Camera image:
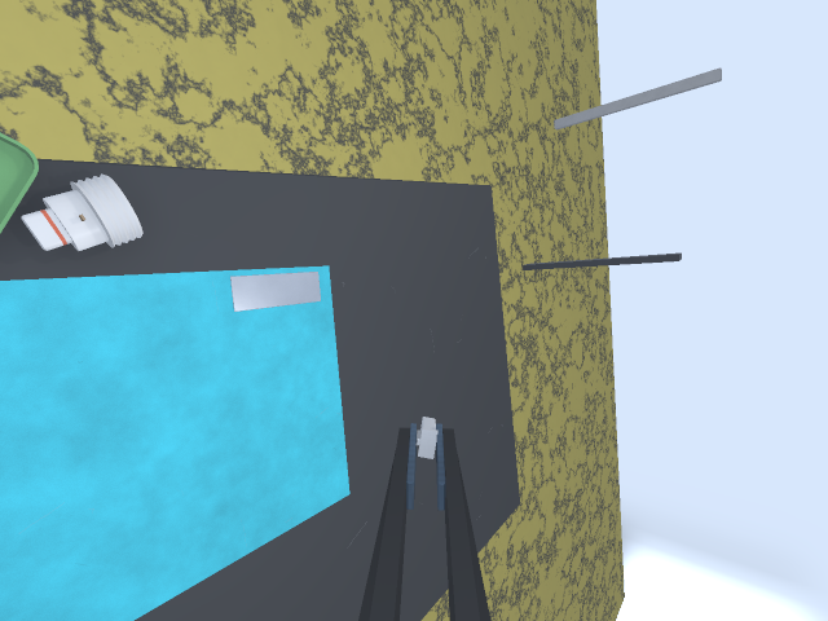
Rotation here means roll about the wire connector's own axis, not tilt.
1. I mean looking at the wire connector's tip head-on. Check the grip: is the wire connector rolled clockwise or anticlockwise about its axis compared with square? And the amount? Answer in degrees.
Anticlockwise, 9 degrees
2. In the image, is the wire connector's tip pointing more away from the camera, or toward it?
Away
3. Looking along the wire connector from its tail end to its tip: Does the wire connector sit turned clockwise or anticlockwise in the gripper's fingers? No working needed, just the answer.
Clockwise
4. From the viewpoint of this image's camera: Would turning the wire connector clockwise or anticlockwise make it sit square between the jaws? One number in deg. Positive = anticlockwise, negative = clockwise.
9
